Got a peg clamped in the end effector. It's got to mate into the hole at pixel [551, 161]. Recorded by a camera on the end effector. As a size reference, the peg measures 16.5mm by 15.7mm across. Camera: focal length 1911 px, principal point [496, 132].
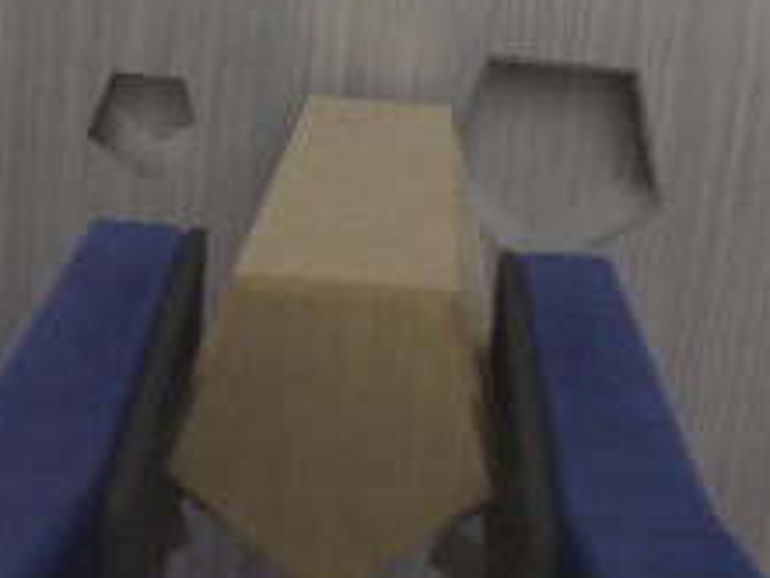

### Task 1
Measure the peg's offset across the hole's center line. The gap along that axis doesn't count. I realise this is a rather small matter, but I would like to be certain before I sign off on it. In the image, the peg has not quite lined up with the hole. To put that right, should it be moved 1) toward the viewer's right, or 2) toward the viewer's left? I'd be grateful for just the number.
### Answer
1
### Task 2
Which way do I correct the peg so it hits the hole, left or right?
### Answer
right
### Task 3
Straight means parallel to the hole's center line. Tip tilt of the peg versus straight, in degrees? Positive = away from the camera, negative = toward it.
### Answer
+4°
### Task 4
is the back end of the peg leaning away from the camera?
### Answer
no
